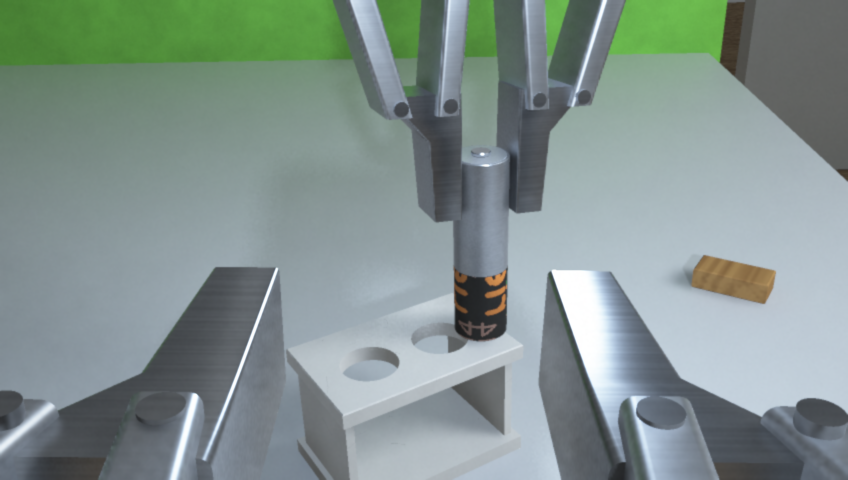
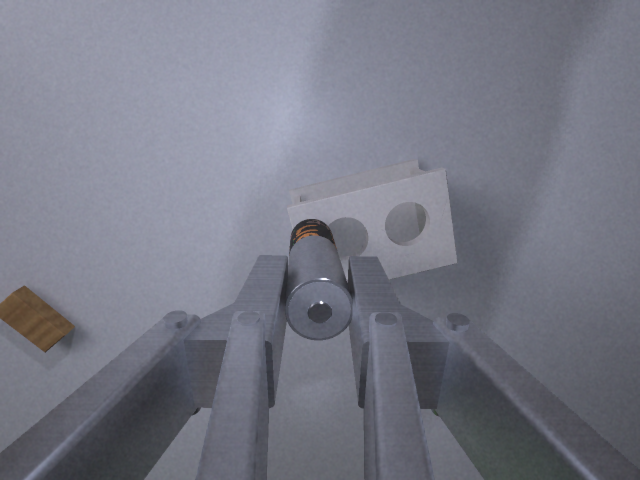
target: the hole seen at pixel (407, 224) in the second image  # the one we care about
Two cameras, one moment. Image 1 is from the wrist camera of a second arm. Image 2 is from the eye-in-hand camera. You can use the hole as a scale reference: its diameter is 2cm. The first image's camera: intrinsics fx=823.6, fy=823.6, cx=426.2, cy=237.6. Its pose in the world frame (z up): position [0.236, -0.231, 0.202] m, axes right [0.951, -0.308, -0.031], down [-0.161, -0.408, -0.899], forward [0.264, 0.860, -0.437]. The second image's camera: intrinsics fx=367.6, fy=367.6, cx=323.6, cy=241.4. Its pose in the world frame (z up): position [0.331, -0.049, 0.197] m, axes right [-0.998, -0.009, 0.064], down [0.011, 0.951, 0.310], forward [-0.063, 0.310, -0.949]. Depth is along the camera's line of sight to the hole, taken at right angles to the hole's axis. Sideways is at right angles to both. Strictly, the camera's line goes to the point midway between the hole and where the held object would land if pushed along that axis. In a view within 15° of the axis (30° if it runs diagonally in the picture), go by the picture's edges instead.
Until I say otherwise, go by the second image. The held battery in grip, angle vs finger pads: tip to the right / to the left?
left

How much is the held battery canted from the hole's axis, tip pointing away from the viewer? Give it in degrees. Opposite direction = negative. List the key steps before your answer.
If it were straight, the held battery would be seen about 18° from end-on
It's seen about 17° from end-on
Its back end leans 18 - 17 = 1° toward the viewer, so its tip points away from the viewer
=> 1
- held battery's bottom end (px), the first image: (480, 327)
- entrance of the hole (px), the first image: (369, 363)
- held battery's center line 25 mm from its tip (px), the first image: (480, 265)
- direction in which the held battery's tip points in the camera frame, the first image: [0.03, 0.89, 0.45]
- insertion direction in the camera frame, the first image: [0.03, 0.90, 0.44]
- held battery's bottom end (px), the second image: (311, 239)
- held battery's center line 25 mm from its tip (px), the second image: (313, 258)
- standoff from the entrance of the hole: 1.2 mm
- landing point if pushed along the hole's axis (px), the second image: (311, 238)
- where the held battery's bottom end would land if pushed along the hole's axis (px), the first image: (480, 330)
